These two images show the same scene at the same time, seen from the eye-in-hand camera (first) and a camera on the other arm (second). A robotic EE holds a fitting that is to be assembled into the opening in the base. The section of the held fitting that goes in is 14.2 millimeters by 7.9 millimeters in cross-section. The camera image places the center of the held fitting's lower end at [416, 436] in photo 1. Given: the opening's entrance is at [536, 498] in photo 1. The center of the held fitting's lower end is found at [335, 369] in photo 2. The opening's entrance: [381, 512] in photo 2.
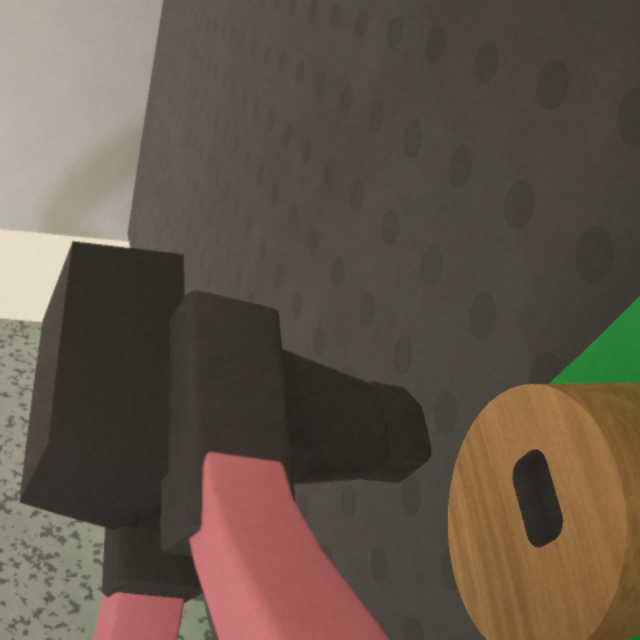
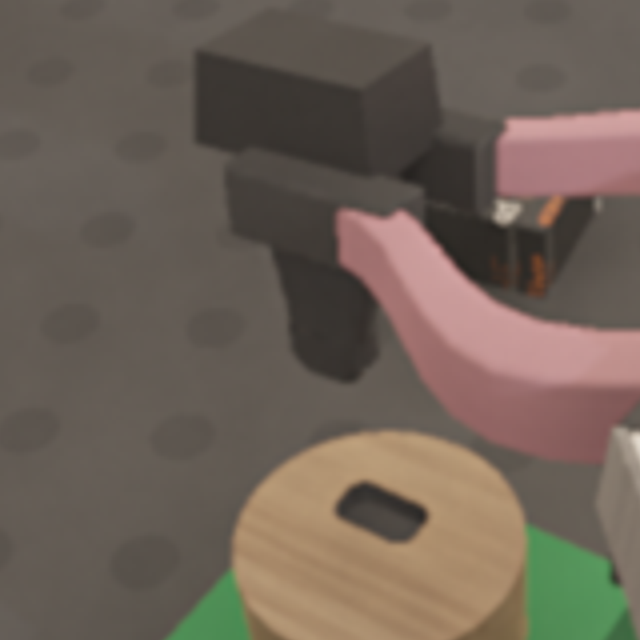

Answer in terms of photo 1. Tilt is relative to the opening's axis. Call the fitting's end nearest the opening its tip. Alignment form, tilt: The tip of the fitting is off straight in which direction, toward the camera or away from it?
The tip is off straight by 7° away from the camera.
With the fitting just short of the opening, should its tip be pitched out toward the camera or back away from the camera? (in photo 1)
Out toward the camera
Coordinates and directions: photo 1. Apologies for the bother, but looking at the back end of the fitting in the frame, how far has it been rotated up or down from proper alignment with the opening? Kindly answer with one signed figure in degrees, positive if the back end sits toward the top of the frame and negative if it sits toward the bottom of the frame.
+7°
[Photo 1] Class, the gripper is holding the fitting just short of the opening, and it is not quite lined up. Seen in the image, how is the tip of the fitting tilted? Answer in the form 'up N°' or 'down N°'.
down 7°
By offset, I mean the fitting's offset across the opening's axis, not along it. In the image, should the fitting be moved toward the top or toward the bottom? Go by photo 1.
Bottom
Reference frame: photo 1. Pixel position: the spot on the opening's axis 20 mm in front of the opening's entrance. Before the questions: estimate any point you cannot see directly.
[438, 508]
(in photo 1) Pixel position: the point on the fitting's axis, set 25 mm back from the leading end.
[269, 414]
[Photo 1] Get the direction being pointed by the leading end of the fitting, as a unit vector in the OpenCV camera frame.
[0.93, 0.24, 0.27]
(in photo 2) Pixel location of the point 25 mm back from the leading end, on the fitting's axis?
[326, 235]
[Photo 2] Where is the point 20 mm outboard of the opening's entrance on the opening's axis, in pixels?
[371, 429]
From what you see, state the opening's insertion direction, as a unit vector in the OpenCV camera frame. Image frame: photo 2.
[0.05, 0.71, 0.70]
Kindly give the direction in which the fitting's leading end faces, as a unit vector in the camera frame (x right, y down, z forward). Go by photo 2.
[0.02, 0.82, 0.58]
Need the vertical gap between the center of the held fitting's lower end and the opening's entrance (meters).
0.0243
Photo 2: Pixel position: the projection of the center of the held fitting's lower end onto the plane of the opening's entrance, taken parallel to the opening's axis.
[349, 470]
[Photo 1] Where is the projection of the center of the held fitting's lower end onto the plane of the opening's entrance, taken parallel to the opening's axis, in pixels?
[538, 431]
